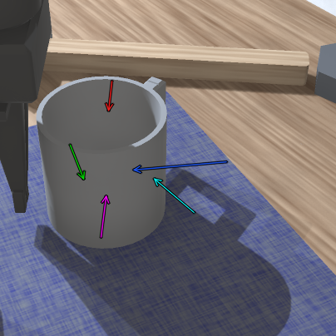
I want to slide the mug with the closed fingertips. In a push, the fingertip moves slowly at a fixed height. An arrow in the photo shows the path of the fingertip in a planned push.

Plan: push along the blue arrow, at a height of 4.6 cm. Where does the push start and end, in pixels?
From [226, 161] to [133, 169]

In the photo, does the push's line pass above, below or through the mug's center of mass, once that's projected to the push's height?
Below it

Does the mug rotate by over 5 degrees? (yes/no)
yes
